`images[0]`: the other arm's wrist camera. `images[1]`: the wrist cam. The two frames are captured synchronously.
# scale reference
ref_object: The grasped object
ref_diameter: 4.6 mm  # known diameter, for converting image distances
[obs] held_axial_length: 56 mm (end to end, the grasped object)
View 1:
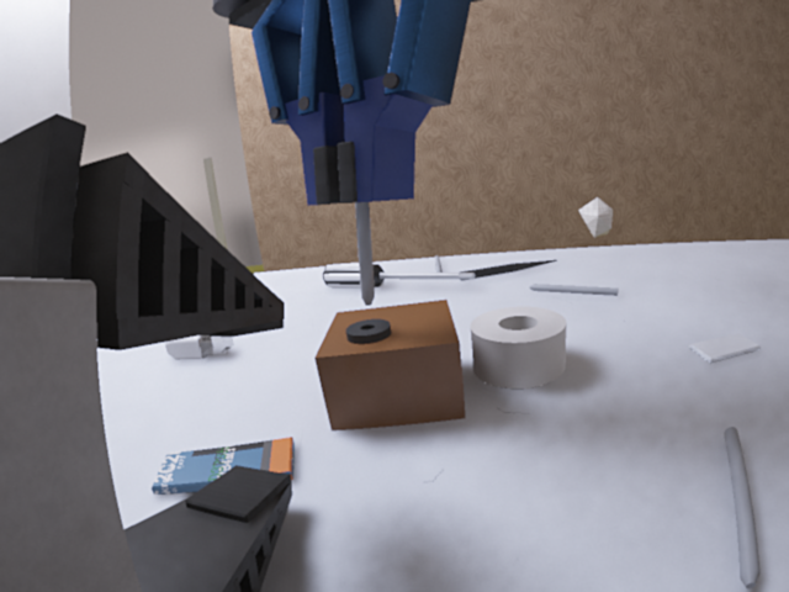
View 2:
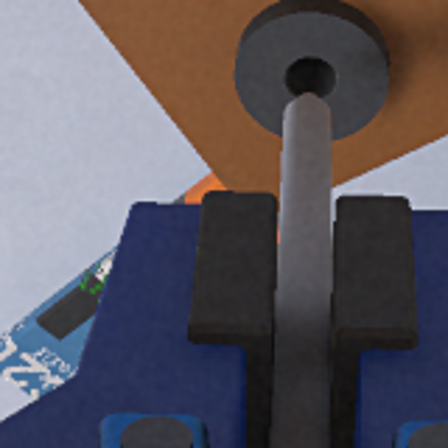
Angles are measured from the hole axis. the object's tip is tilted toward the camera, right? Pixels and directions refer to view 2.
no
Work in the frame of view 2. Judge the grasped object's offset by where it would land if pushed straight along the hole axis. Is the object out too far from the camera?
No
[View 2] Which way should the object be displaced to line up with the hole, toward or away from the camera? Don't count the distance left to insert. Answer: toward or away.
away
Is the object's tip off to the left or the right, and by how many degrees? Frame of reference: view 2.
The left, 2°
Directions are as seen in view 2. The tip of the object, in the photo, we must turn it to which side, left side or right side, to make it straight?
right
